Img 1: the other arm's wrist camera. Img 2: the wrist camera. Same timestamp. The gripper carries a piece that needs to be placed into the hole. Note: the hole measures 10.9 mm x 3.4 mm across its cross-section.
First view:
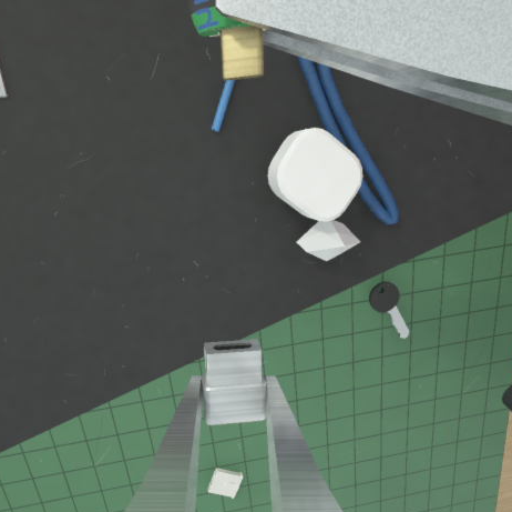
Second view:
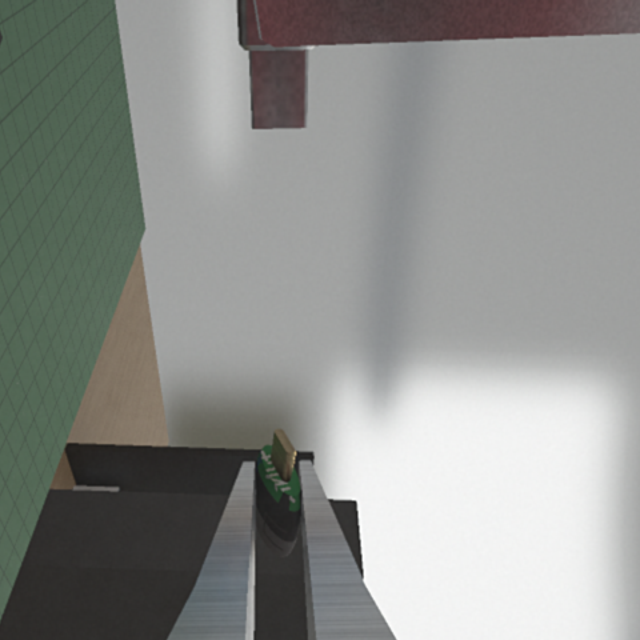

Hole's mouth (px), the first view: (232,346)
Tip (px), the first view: (242,77)
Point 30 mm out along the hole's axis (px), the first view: (230,245)
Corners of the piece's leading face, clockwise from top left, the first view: (222,78), (261,74), (263,76), (224,80)
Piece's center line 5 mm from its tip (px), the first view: (241,52)
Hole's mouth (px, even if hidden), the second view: (278,117)
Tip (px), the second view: (284,440)
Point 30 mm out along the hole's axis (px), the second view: (280,283)
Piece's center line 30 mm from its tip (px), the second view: (272,523)
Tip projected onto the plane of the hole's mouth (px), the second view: (281,122)
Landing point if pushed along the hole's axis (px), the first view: (245,346)

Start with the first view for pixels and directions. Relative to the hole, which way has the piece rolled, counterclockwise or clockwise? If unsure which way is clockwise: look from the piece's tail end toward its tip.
Clockwise

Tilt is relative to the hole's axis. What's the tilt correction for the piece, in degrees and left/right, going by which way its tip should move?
2° left

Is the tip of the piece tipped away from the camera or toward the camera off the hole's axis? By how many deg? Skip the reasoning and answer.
Toward, 7°

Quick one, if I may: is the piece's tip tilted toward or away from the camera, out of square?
Toward

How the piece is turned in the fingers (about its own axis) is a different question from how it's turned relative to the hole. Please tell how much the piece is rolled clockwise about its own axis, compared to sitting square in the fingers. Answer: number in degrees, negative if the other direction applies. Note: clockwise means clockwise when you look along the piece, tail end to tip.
21

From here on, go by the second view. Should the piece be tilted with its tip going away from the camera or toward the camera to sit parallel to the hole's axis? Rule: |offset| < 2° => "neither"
neither
